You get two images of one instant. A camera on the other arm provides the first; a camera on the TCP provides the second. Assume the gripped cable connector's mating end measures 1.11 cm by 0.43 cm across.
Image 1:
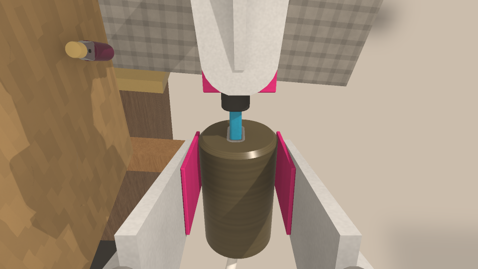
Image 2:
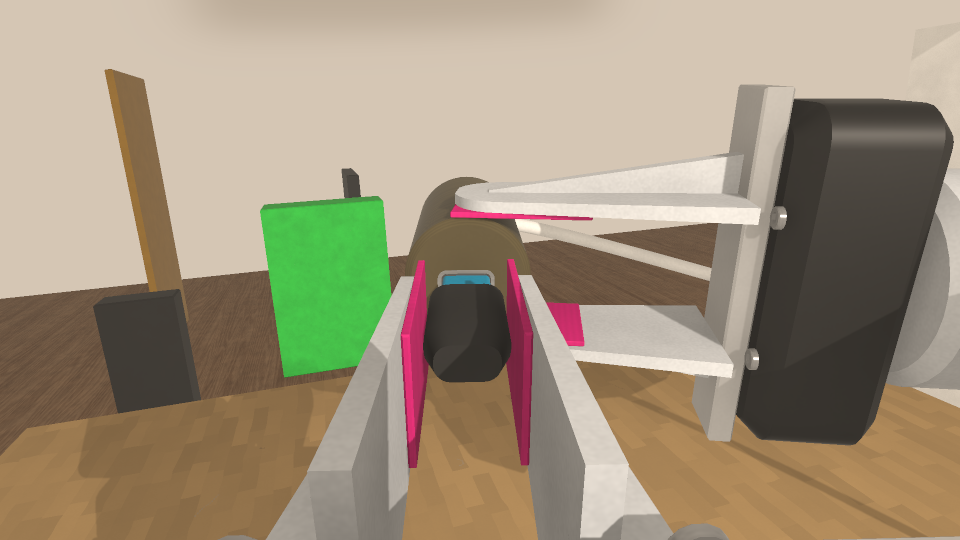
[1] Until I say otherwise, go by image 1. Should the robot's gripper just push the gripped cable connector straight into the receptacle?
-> Yes. It's lined up and straight, so slide it straight in.
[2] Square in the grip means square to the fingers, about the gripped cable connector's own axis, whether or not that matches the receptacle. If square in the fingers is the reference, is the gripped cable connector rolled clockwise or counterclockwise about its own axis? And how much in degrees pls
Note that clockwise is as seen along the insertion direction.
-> 0°
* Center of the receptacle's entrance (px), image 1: (235, 133)
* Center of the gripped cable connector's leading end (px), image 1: (235, 133)
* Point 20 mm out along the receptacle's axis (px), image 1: (235, 82)
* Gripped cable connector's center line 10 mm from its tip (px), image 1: (235, 108)
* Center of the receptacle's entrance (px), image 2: (466, 283)
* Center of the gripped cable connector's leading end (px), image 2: (466, 283)
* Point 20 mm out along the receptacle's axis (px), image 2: (466, 319)
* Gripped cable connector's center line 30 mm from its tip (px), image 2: (467, 343)
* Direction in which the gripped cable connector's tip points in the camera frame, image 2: [-0.03, -0.34, 0.94]
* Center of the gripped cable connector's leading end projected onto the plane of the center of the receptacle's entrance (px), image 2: (466, 283)
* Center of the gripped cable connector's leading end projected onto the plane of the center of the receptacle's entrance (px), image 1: (235, 133)
